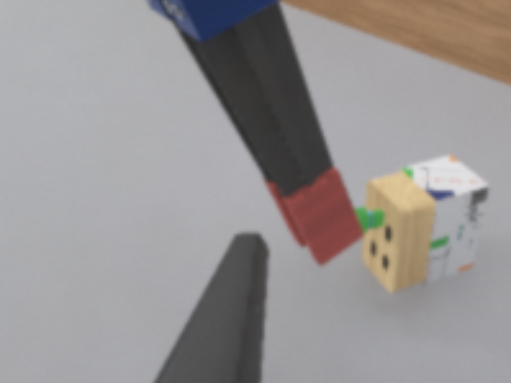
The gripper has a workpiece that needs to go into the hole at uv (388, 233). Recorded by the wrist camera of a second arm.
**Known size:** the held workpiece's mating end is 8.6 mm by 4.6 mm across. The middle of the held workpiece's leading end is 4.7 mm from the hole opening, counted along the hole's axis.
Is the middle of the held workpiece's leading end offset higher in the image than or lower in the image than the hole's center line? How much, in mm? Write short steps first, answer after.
Tip at (381, 218), hole at (388, 233)
Gap along the axis ≈ 4.7 mm
Pushed straight in, it lands at (390, 215)
Its miss has a component of 17.1 px up in the image
Scale that way ≈ 2.2 px/mm
Offset = 17.1 / 2.2 = 7.8 mm
Answer: 7.8 mm higher

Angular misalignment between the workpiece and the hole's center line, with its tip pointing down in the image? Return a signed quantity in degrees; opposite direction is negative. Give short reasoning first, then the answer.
Tip at (381, 218)
10 mm back along its center line: (362, 221)
If it were straight, that would be at (361, 223)
The difference has a component of 1.8 px up in the image
At about 2.28 px/mm, that's 1.8 / 2.28 = 0.8 mm
Its back end leans asin(0.8 / 10) = 5° that way, so its tip points down in the image
Answer: +5
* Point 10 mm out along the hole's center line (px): (369, 239)
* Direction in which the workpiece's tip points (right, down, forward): [0.80, -0.18, 0.57]
